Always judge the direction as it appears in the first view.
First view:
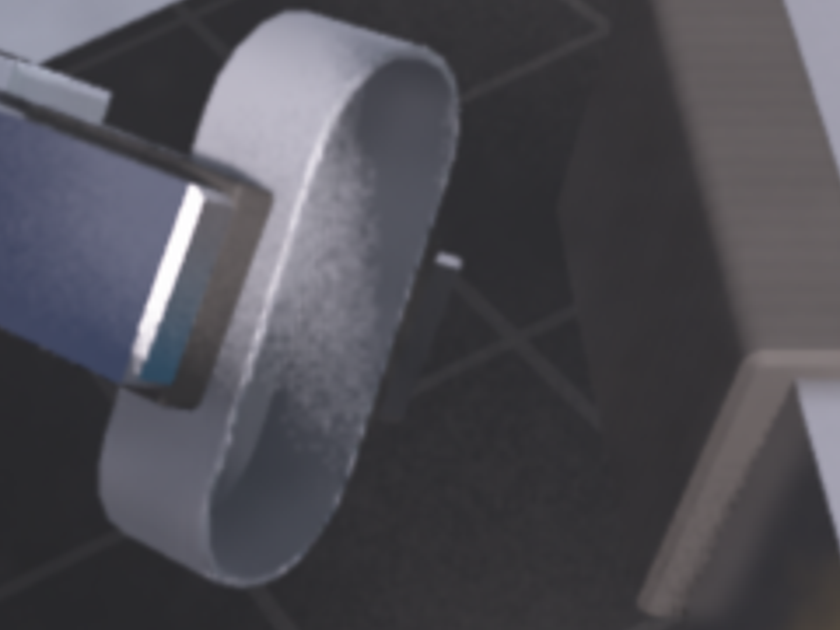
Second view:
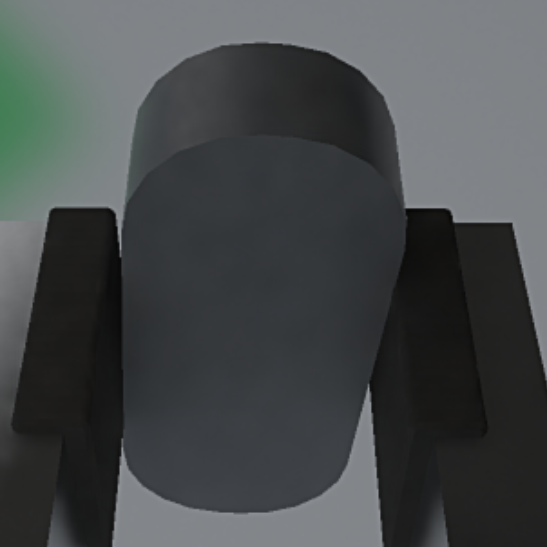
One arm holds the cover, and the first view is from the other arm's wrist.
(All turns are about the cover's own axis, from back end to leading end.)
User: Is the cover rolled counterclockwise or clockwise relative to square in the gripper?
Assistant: counterclockwise

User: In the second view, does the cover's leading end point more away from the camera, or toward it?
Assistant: away
